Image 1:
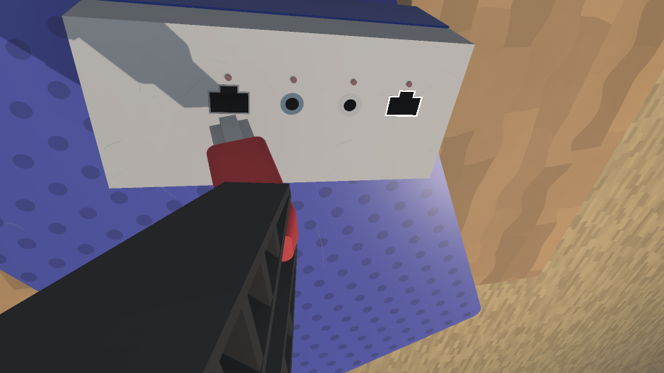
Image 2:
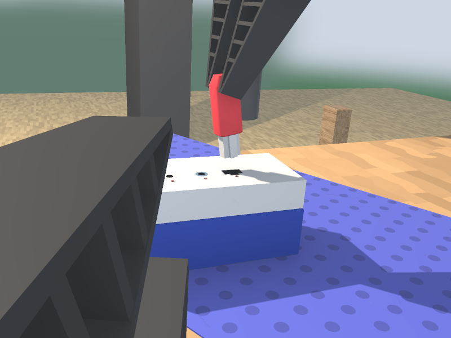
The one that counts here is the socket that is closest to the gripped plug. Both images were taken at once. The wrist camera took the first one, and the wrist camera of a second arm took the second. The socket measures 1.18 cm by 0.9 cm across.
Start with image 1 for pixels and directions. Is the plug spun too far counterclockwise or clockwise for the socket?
Counterclockwise
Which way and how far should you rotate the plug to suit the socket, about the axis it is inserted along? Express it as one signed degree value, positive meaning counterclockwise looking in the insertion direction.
-9°
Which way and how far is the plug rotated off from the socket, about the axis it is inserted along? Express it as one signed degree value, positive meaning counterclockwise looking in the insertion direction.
+9°
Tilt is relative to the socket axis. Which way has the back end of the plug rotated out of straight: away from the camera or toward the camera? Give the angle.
Away from the camera, 2°
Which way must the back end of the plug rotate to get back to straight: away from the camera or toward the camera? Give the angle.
Toward the camera, 2°
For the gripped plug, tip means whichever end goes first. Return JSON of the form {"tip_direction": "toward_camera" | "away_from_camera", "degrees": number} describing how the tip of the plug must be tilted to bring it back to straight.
{"tip_direction": "away_from_camera", "degrees": 2}
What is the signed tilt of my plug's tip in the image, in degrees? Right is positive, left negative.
-8°
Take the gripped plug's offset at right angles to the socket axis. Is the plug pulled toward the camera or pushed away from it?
pushed
